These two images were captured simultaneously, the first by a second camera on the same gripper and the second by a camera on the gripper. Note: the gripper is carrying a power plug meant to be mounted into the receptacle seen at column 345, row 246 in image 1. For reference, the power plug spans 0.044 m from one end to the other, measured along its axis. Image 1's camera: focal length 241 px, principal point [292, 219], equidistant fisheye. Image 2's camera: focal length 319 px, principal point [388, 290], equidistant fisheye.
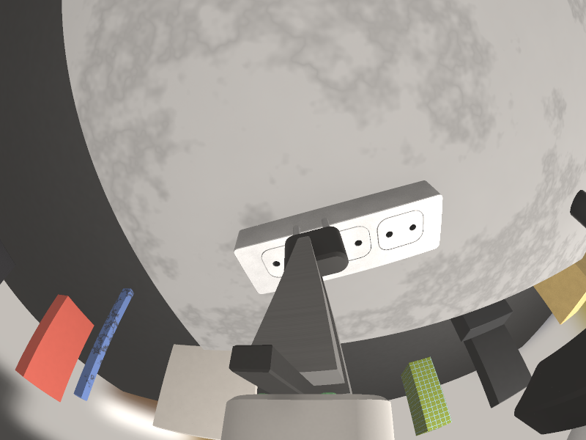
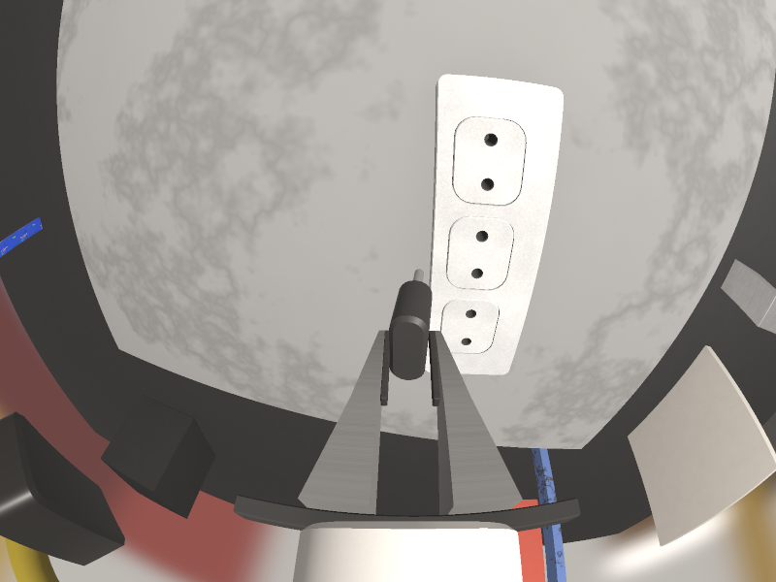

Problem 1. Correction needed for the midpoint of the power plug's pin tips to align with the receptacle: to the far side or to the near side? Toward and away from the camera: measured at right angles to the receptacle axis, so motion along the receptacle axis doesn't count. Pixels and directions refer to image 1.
Far side

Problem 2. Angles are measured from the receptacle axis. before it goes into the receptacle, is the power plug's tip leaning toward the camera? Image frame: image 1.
no

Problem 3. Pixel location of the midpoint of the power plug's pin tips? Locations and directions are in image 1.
[310, 224]

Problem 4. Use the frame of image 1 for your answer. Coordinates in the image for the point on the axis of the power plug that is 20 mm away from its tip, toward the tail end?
[312, 241]

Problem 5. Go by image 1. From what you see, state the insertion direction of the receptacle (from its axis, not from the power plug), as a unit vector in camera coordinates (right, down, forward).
[-0.02, -0.54, 0.84]

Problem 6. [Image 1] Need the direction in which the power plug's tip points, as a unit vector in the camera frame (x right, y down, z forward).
[-0.01, -0.49, 0.87]

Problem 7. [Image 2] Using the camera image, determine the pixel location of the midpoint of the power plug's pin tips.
[418, 289]

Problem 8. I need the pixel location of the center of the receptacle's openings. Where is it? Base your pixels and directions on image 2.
[479, 255]

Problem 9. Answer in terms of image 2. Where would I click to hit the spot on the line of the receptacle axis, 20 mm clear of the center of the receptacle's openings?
[486, 277]

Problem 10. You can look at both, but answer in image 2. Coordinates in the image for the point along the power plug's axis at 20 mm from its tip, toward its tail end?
[414, 314]

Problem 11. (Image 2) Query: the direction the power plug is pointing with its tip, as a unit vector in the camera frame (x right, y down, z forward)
[0.17, -0.54, 0.83]

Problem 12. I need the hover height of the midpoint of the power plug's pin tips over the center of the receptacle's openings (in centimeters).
0.15

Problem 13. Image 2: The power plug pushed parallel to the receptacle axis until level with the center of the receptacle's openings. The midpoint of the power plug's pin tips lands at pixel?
[418, 287]

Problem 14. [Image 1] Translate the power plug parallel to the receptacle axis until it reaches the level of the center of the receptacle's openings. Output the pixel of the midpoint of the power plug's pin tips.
[310, 222]
